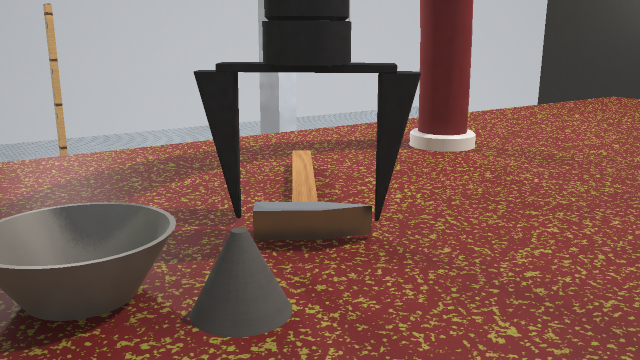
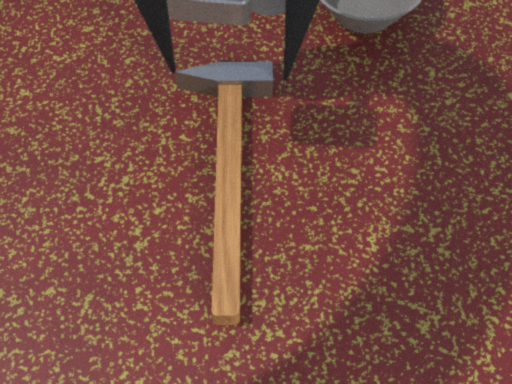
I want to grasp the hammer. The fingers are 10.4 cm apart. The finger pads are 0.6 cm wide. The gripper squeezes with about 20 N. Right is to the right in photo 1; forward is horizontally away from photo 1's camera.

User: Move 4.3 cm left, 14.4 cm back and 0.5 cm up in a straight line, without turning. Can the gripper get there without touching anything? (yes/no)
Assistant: no
